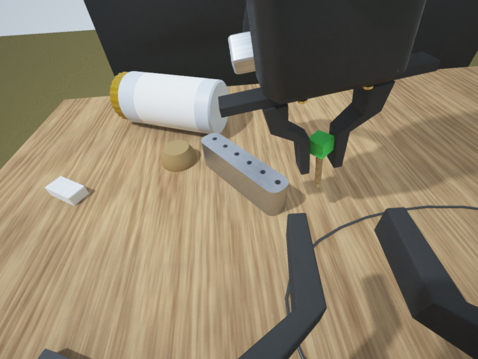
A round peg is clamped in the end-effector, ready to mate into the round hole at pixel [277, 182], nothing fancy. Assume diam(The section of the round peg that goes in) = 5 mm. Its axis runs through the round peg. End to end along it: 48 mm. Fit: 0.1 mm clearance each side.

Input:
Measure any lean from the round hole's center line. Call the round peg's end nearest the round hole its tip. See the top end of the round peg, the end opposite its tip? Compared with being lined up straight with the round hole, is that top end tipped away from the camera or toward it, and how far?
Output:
Toward the camera, 3 degrees.

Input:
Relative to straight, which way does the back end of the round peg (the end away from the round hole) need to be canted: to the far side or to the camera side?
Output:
Far side

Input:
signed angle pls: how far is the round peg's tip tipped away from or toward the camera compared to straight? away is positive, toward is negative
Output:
+3°

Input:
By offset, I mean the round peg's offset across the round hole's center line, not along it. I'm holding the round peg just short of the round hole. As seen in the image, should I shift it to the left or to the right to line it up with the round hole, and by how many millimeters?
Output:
To the left, 32 mm

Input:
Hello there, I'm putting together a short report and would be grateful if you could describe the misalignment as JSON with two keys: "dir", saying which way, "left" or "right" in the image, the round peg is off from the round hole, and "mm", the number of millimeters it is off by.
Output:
{"dir": "right", "mm": 32}

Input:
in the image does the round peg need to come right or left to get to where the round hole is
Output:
left

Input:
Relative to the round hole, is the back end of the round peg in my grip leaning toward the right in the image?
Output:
No

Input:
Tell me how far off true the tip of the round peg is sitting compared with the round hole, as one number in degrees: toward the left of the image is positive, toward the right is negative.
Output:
-7°
